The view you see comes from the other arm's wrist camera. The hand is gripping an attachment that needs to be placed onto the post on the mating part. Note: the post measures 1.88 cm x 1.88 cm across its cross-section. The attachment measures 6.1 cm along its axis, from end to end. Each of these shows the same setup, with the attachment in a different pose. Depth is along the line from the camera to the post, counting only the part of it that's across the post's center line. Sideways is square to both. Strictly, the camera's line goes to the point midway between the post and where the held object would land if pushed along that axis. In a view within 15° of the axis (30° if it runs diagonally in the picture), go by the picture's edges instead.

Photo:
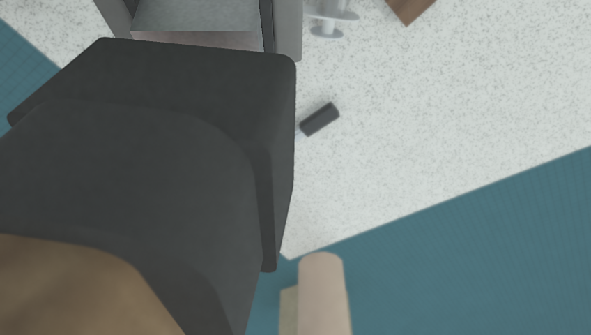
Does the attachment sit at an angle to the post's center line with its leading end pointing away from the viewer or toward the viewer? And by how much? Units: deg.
away, 11.5°
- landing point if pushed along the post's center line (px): [218, 70]

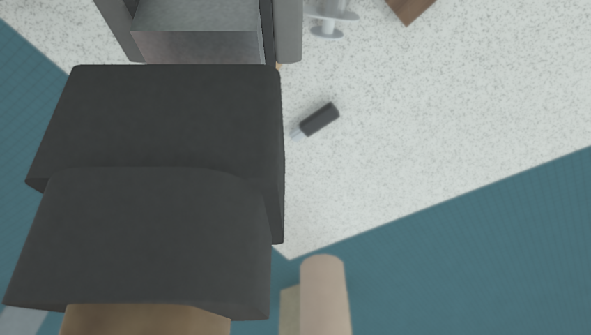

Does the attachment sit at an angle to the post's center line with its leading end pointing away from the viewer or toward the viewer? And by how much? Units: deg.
0.0°
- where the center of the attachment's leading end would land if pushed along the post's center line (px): [208, 76]

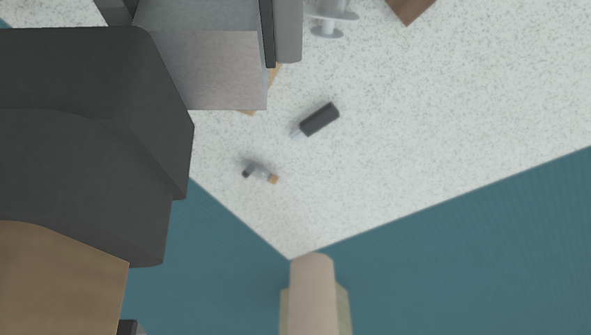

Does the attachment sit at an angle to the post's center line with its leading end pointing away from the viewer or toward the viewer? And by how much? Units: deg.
toward, 0.3°
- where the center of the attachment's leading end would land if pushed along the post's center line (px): [103, 80]

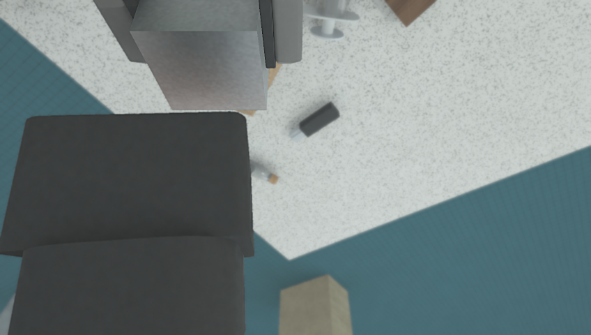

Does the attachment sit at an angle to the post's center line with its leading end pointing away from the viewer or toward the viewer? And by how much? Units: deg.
toward, 5.5°
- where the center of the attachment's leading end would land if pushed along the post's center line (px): [180, 85]

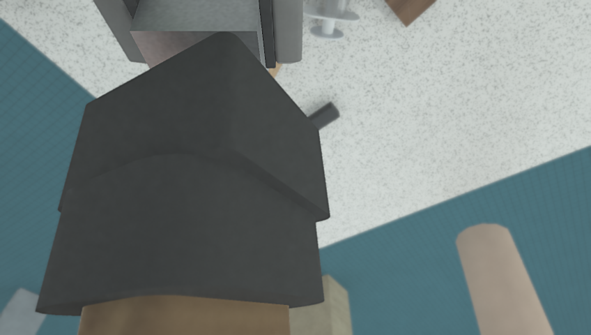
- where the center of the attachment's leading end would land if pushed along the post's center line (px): [220, 76]

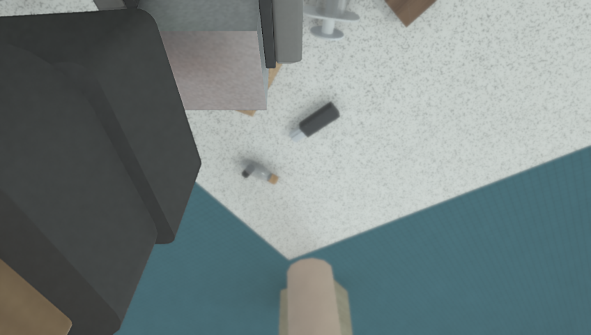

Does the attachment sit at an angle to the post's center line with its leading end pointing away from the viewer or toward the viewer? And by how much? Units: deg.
away, 17.9°
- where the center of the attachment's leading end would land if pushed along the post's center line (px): [112, 61]

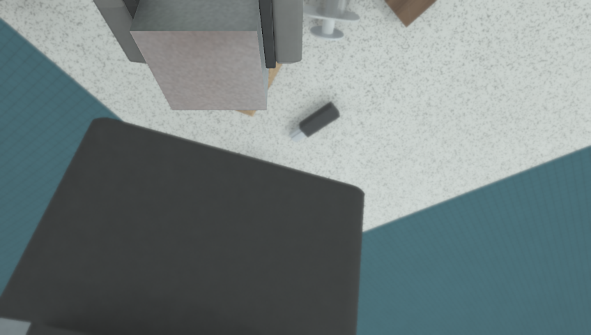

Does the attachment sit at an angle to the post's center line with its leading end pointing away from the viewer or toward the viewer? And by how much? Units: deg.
toward, 3.2°
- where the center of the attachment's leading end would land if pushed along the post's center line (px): [241, 56]

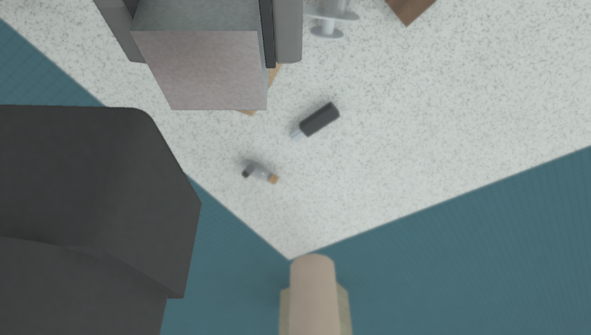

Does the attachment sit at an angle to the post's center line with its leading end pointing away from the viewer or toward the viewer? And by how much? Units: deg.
away, 2.0°
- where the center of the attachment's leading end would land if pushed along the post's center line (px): [122, 71]
